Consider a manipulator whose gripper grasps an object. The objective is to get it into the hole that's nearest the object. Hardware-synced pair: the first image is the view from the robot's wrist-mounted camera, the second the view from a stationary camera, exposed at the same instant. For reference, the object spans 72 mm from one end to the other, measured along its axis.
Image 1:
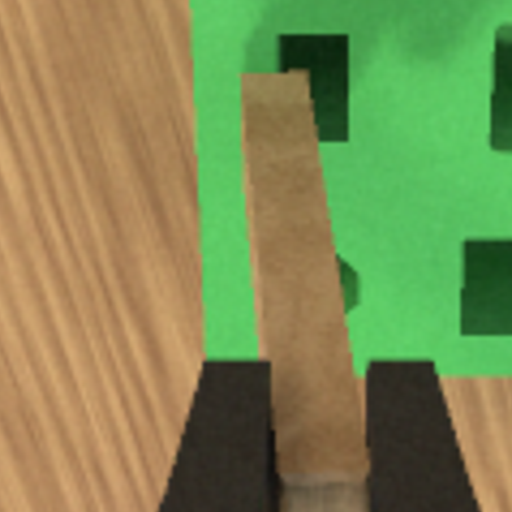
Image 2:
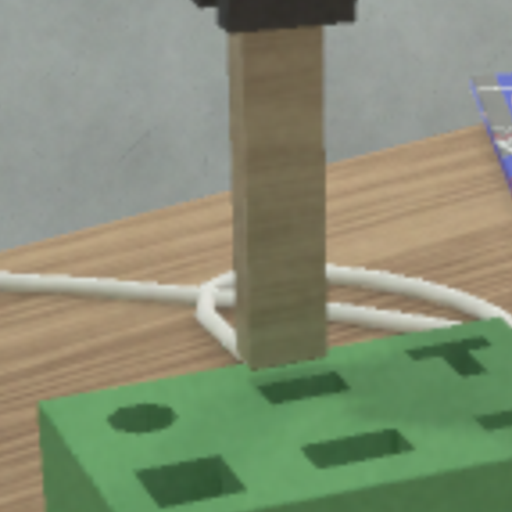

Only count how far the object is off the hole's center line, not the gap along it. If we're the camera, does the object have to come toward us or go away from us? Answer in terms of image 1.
toward us
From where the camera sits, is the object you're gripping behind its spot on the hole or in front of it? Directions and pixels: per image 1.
Behind
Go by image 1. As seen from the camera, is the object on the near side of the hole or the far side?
far
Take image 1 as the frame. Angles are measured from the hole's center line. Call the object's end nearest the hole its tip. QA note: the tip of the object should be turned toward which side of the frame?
Right
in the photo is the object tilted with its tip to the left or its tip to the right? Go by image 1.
left
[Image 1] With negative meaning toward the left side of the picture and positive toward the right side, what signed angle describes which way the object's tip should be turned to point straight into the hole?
+4°
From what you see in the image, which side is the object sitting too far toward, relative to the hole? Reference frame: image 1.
The left
